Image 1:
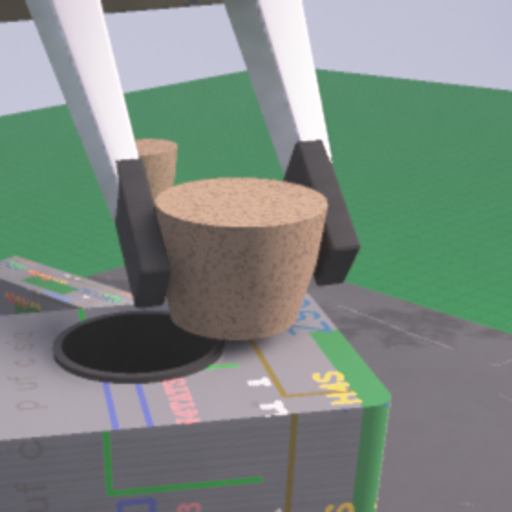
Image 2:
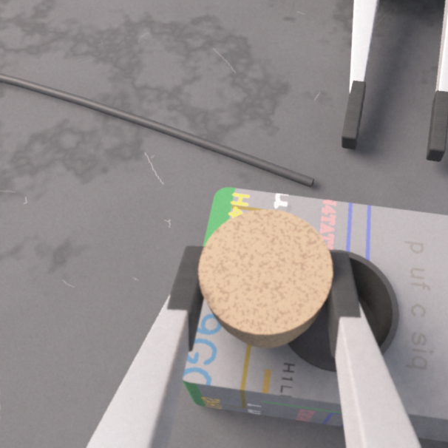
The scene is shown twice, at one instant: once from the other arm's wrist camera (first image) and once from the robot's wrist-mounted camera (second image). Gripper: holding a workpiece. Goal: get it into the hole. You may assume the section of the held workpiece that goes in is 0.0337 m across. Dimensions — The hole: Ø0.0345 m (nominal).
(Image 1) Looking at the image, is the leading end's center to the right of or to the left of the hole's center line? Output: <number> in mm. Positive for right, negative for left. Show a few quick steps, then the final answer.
Leading end at (232, 314), hole at (137, 341)
Gap along the axis ≈ 3.3 mm
Pushed straight in, it lands at (232, 328)
Its miss has a component of 94.6 px right
Scale that way ≈ 4.46 px/mm
Offset = 94.6 / 4.46 = 21.2 mm
So: 21.2
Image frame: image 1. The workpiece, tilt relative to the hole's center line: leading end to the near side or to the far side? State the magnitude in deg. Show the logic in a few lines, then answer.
Leading end at (232, 314)
20 mm back along its center line: (239, 224)
If it were straight, that would be at (235, 224)
The difference has a component of 0.5 px to the near side
At about 1.37 px/mm, that's 0.5 / 1.37 = 0.4 mm
Its back end leans asin(0.4 / 20) = 1° that way, so its leading end points to the far side
So: far side, 1 degree
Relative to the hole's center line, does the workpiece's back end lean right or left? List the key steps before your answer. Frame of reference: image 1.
Leading end at (232, 314)
20 mm back along its center line: (239, 224)
If it were straight, that would be at (235, 224)
The difference has a component of 3.6 px right
At about 4.76 px/mm, that's 3.6 / 4.76 = 0.8 mm
Its back end leans asin(0.8 / 20) = 2° that way, so its leading end points left
So: right
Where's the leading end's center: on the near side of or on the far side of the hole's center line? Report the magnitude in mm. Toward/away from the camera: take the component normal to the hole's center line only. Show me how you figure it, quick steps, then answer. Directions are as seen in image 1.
Image 1: leading end at (232, 314), hole at (137, 341)
Image 2: leading end at (266, 301), hole at (337, 306)
Let g be the gap along the axis, d the offset away from image 1's camera, and s the offset to the right in image 1
s ≈ 21.2 mm
In image 1 it looks 5.0 mm out along the axis: 0.93 g + 0.38 d - 0.02 s = 5.0
In image 2 it looks -7.3 mm out along the axis: 0.34 g - 0.93 d - 0.13 s = -7.3
Solving: g = 3.3 mm, d = 6.1 mm
So: far side, 6.1 mm
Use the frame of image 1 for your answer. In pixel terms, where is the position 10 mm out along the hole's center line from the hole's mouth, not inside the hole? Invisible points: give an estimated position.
(136, 297)
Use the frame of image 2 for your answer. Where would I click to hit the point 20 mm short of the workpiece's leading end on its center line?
(265, 274)
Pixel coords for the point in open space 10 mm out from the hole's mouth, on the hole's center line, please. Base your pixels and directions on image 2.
(341, 295)
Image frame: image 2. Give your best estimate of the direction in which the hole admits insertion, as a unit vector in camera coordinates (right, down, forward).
[-0.04, 0.55, 0.83]
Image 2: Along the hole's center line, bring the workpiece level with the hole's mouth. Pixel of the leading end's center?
(266, 304)
